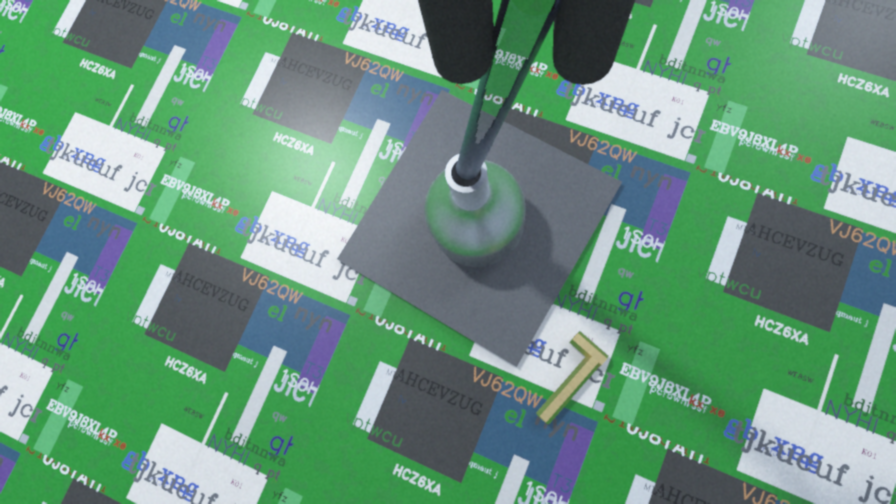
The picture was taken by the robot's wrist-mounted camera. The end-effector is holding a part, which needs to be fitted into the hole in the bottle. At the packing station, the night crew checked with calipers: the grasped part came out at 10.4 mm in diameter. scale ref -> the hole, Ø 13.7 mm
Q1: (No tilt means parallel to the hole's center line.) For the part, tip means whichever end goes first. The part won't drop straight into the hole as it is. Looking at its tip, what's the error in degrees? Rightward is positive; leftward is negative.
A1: -7°

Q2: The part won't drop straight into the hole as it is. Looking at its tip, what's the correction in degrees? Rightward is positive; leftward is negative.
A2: +7°

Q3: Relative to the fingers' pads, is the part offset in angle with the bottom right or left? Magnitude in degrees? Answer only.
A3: left, 9°

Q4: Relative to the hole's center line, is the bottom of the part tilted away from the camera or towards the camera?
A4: away
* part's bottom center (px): [467, 167]
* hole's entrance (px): [466, 172]
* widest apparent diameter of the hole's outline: 31 px
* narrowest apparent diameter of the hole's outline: 29 px
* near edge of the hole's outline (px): [469, 186]
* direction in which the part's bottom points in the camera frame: [-0.04, 0.05, 1.00]
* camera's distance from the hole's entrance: 26.0 cm
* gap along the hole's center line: 4.0 mm
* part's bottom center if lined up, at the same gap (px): [465, 169]
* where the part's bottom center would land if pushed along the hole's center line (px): [468, 170]
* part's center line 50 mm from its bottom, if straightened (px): [457, 121]
